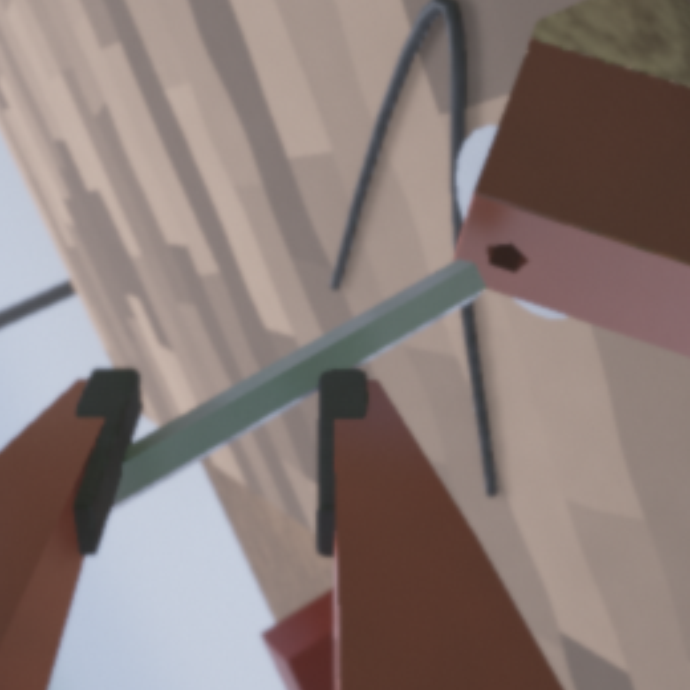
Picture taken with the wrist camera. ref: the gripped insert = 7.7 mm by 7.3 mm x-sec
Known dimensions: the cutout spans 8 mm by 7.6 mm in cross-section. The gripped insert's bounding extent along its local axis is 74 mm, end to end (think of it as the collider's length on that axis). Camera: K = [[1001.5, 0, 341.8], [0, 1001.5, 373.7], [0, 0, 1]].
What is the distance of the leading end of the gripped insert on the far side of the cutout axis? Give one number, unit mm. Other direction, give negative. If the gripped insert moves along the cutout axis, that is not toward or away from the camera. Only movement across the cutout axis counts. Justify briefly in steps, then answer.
Leading end at (470, 277), cutout at (506, 257)
Gap along the axis ≈ 6.8 mm
Pushed straight in, it lands at (481, 248)
Its miss has a component of 0.8 px closer to the camera
Scale that way ≈ 3.57 px/mm
Offset = 0.8 / 3.57 = 0.2 mm
Answer: -0.2

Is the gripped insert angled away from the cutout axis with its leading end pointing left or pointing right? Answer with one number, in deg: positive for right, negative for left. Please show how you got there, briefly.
Leading end at (470, 277)
50 mm back along its center line: (229, 417)
If it were straight, that would be at (379, 530)
The difference has a component of 181.6 px left
At about 6.5 px/mm, that's 181.6 / 6.5 = 27.9 mm
Its rear end leans asin(27.9 / 50) = 34° that way, so its leading end points right
Answer: 34

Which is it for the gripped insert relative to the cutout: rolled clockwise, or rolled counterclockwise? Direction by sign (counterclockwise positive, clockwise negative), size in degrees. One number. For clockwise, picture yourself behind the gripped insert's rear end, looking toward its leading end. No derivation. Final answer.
3

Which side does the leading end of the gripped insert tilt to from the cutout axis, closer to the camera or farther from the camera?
farther

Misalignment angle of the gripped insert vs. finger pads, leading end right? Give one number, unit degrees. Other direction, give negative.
54
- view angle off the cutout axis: 51°
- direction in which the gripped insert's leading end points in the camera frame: [0.80, -0.47, 0.37]
